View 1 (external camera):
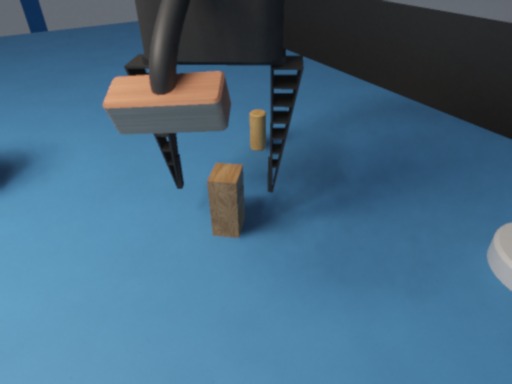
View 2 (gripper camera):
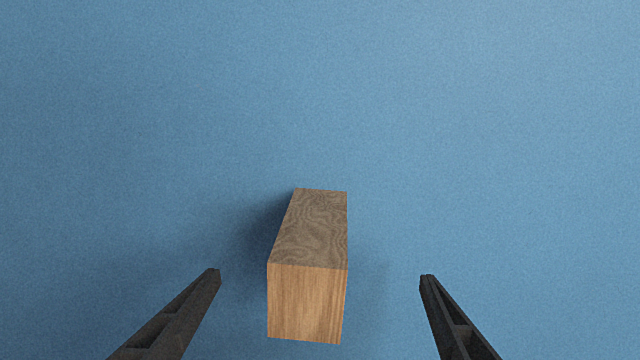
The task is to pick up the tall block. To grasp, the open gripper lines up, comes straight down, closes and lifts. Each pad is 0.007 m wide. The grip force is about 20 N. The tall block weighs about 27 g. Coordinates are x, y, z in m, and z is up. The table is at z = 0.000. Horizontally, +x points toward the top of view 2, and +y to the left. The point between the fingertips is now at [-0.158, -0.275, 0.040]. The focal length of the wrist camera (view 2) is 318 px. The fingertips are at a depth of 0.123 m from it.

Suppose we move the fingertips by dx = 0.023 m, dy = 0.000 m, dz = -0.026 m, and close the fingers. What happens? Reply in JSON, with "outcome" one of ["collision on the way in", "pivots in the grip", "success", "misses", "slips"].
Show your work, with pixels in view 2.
Open fingertips: [236, 195] and [411, 197]
Their height above the table: 0.014 m
Way in: clear.
The fingers overlap it by 0.047 m from their tips.
Width at the pads: 0.023 m
Once gripped, the pads press on it about 20° from head-on.
Weight: about 27 g
Center of mass: [313, 252], 0.015 m horizontally from the middle of where it's gripped
The pads can hold that.
Answer: {"outcome": "success"}

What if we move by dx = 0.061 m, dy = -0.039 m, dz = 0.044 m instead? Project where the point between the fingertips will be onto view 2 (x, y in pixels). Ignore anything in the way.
[513, 168]

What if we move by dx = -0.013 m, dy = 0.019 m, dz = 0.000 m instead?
[271, 303]

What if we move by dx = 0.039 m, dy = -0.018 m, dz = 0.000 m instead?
[370, 186]

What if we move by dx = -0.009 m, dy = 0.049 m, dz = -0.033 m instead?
[225, 245]

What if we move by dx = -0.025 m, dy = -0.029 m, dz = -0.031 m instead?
[379, 282]

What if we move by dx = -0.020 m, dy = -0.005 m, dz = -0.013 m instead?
[332, 296]

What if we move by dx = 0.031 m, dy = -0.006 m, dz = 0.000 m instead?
[335, 206]
